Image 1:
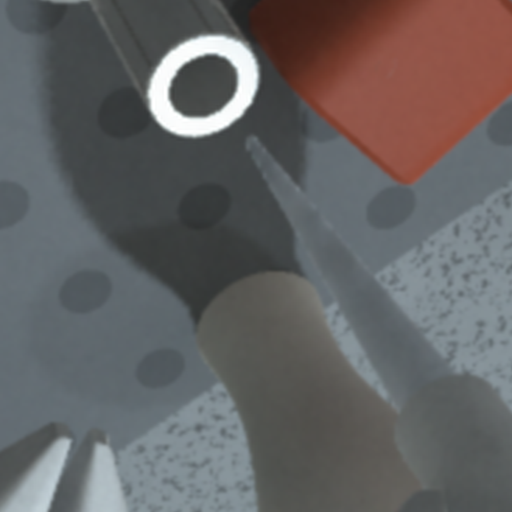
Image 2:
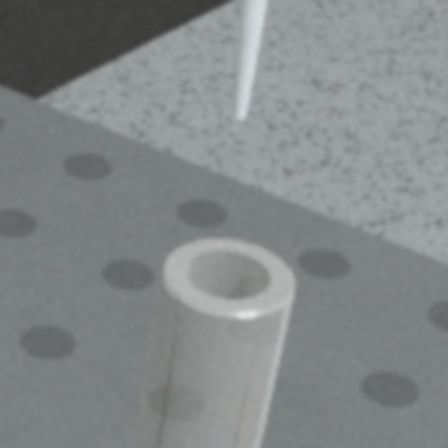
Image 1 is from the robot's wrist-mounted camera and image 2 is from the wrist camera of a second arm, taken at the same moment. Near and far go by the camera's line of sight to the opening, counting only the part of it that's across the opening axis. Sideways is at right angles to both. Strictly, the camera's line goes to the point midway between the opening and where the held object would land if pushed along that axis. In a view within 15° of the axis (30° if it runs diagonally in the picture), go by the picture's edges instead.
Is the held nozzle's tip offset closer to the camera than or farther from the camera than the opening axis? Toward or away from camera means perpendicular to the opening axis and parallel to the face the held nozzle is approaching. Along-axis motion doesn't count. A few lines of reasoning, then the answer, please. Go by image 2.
Image 2: tip at (238,116), opening at (228,274)
Image 1: tip at (250,141), opening at (203,86)
Let g be the gap along the axis, d the offset away from image 2's camera, and s the offset to the right in image 2
s ≈ -1.9 mm
In image 2 it looks 16.3 mm out along the axis: 0.83 g + 0.56 d = 16.3
In image 1 it looks 1.4 mm across the axis (right is positive): 0.87 d + 0.49 s = 1.4
Solving: g = 17.8 mm, d = 2.7 mm
=> farther
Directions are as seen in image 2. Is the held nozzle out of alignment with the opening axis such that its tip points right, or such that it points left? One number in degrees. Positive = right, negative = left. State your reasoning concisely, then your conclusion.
Tip at (238,116)
10 mm back along its center line: (250,23)
If it were straight, that would be at (254,26)
The difference has a component of 5.0 px left
At about 9.98 px/mm, that's 5.0 / 9.98 = 0.5 mm
Its rear end leans asin(0.5 / 10) = 3° that way, so its tip points right
=> +3
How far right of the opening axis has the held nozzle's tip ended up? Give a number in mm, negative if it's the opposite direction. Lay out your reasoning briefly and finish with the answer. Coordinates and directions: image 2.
Tip at (238,116), opening at (228,274)
Gap along the axis ≈ 17.8 mm
Pushed straight in, it lands at (213,258)
Its miss has a component of 17.2 px left
Scale that way ≈ 8.99 px/mm
Offset = 17.2 / 8.99 = 1.9 mm
=> -1.9
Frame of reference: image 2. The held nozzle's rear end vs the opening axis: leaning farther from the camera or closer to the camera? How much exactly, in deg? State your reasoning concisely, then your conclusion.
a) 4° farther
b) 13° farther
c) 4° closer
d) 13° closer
If it were straight, the held nozzle would be seen about 61° from end-on
It's seen about 65° from end-on
Its rear end leans 65 - 61 = 4° farther from the camera, so its tip points closer to the camera
=> a
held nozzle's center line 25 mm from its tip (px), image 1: (328,251)
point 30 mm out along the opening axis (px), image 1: (285,223)
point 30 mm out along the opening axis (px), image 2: (275,21)
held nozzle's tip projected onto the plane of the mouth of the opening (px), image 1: (203,64)
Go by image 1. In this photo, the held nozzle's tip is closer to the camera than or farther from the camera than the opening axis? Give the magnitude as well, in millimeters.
3.0 mm closer
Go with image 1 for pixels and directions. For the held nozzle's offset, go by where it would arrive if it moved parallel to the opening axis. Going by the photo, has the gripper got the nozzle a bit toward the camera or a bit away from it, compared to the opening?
A bit toward the camera, 3.0 mm.
